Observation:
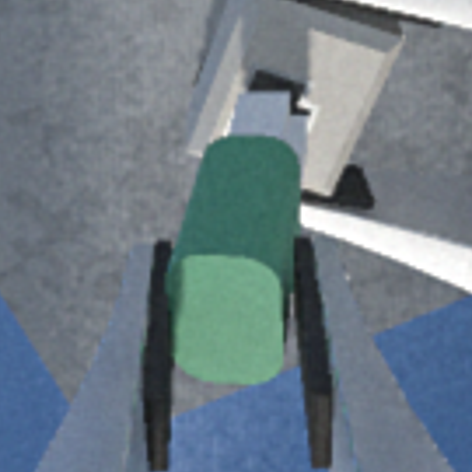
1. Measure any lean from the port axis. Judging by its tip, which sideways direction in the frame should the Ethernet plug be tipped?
Left
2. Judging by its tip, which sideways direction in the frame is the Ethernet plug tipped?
Right
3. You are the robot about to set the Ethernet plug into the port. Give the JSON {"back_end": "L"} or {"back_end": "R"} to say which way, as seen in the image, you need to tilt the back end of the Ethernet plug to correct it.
{"back_end": "R"}
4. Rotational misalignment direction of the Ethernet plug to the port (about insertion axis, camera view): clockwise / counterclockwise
counterclockwise
